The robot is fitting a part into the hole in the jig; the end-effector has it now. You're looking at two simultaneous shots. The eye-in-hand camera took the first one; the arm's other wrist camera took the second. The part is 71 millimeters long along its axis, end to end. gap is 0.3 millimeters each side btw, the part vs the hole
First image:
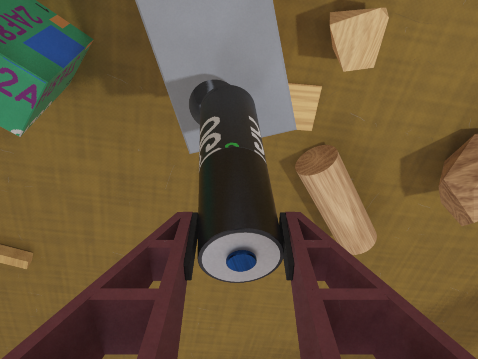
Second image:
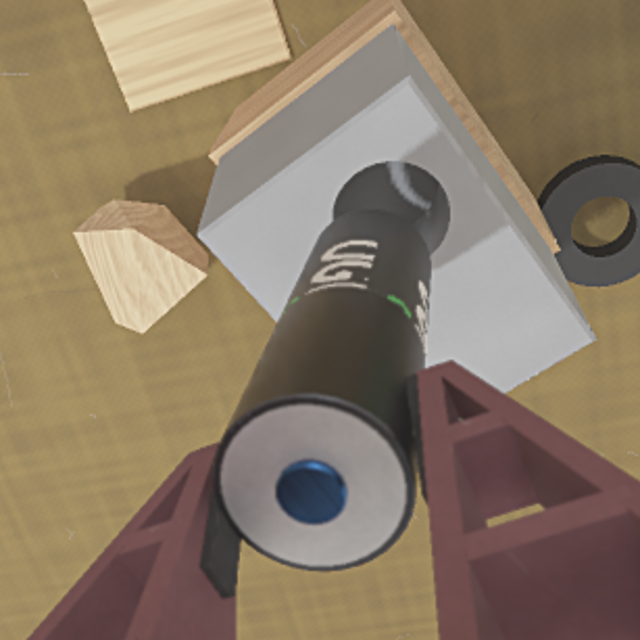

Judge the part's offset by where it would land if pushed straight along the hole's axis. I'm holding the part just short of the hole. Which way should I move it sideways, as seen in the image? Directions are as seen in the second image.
Right.

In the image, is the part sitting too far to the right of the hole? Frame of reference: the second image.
No

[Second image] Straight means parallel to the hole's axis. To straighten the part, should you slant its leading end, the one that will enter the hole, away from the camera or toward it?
toward

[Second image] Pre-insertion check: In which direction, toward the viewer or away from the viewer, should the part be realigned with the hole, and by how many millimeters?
Toward the viewer, 3.7 mm

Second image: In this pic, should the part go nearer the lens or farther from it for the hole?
Nearer

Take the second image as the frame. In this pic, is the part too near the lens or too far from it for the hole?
Too far

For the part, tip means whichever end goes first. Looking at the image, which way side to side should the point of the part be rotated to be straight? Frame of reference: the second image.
Left
